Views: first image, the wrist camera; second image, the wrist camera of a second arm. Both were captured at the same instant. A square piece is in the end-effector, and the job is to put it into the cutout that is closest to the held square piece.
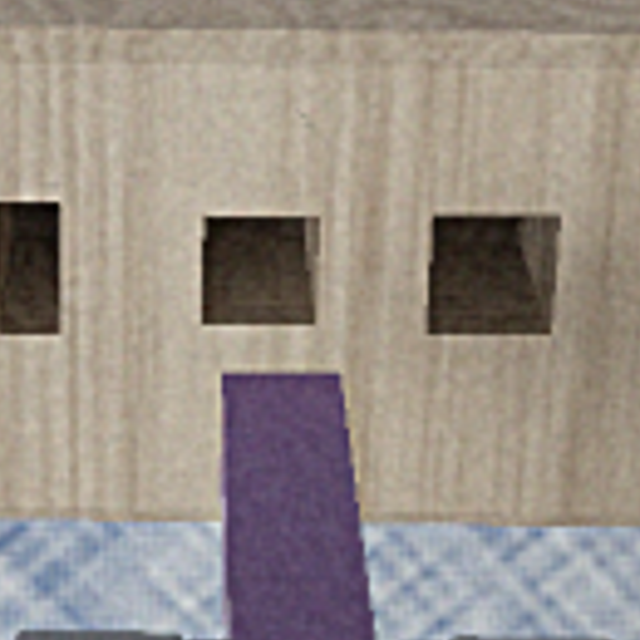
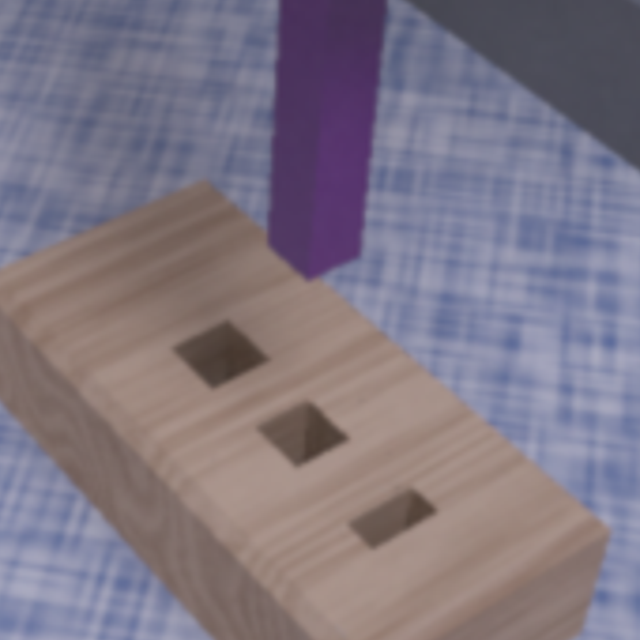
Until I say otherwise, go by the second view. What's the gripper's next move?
It's lined up and straight, so guide it straight in.
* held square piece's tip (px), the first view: [279, 425]
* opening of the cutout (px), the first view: [260, 272]
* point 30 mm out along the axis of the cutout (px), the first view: [273, 439]
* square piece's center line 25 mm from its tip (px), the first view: [293, 609]
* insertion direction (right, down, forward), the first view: [0.01, -0.43, 0.90]
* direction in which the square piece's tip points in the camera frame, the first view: [0.01, -0.43, 0.90]
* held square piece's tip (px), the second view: [313, 252]
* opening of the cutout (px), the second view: [302, 432]
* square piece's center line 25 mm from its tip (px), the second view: [328, 55]
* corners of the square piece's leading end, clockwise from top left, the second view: [266, 247], [319, 222], [361, 257], [308, 283]
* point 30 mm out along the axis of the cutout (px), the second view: [317, 238]
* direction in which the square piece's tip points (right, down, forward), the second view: [-0.02, 0.68, 0.73]
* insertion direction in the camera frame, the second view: [-0.02, 0.68, 0.73]
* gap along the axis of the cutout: 28 mm
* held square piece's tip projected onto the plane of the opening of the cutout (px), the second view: [300, 430]
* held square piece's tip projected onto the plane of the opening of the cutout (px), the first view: [266, 271]
